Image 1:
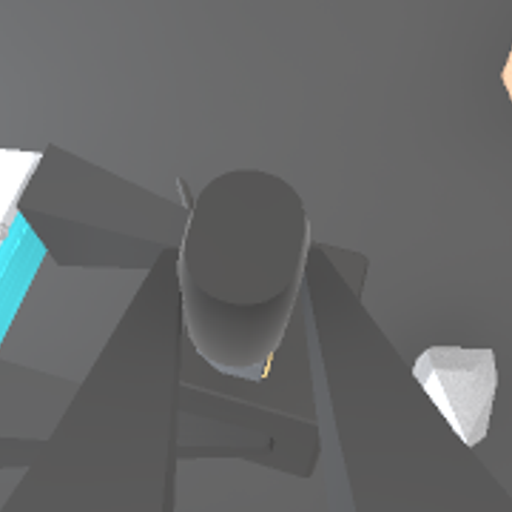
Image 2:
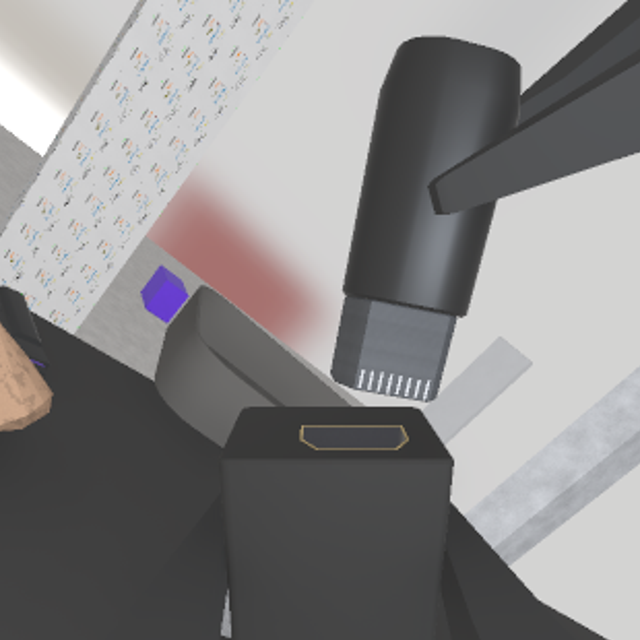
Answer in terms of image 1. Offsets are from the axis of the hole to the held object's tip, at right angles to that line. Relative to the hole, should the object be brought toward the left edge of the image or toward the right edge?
It should be brought toward the right edge.
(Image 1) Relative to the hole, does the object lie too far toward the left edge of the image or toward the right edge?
It lies too far toward the left edge.
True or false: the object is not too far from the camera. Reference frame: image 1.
True
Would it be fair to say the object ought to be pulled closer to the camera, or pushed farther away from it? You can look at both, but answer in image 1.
pushed
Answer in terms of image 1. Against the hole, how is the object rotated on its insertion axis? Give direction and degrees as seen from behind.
Anticlockwise 3°
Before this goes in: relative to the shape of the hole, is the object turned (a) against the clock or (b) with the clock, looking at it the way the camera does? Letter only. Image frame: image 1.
a
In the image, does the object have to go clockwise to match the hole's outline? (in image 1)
Yes.
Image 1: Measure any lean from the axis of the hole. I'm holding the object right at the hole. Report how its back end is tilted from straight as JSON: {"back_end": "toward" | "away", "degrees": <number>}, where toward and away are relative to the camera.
{"back_end": "toward", "degrees": 11}
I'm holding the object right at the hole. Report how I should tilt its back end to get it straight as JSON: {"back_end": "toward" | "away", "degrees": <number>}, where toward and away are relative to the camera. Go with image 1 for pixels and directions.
{"back_end": "away", "degrees": 11}
